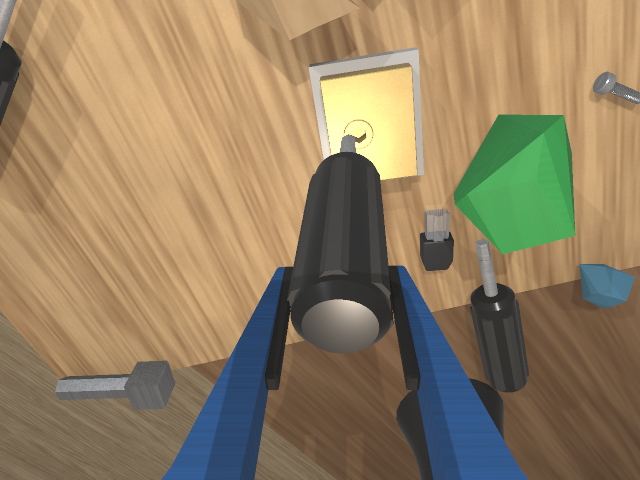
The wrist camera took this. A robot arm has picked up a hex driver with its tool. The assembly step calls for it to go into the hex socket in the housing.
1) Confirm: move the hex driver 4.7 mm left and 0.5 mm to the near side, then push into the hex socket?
No. That move goes the wrong way. Tilt the hex driver's tail end 2.9° right and 5.2° to the near side, pivoting on its tip. Roll it 7.2° counterclockwise, as seen from its tail end. Move the hex driver 4.7 mm right and 0.5 mm to the near side. Then slide it straight in.
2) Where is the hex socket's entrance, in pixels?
[358, 134]
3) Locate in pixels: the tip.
[348, 141]
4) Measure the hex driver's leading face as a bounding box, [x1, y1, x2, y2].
[342, 135, 354, 147]
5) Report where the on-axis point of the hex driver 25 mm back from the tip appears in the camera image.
[347, 166]
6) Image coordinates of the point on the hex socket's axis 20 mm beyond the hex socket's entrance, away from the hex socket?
[360, 149]
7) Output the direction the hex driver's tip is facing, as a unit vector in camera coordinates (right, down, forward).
[0.06, -0.58, 0.81]
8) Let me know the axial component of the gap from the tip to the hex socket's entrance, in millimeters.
5.6 mm
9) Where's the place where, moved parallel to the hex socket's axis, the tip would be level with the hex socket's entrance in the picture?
[348, 137]
